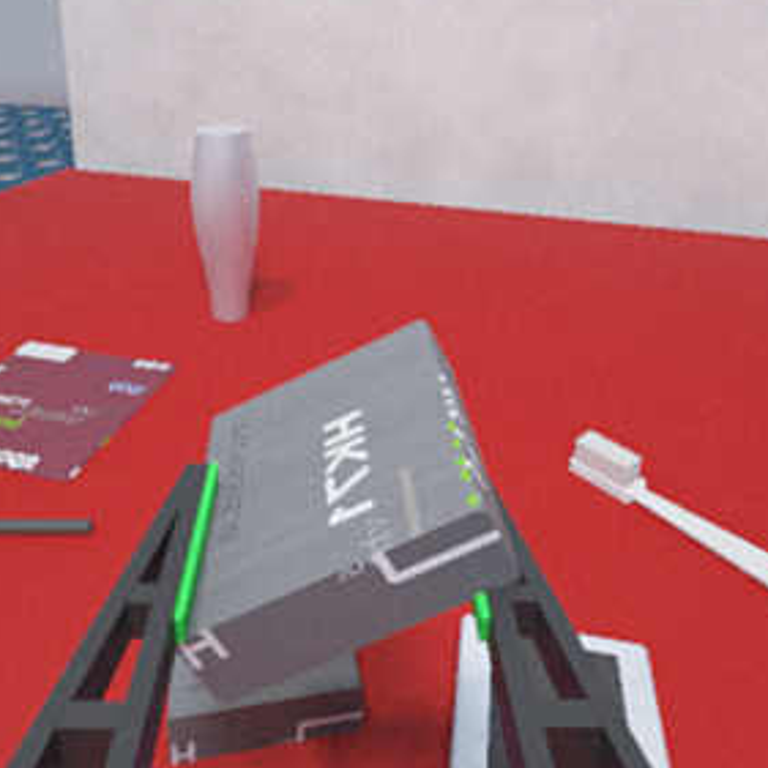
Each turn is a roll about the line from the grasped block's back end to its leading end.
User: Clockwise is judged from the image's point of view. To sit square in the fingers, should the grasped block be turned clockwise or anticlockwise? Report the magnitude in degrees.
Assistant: clockwise, 27°
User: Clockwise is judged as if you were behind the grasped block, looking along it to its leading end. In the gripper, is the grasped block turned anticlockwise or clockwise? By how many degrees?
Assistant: anticlockwise, 27°
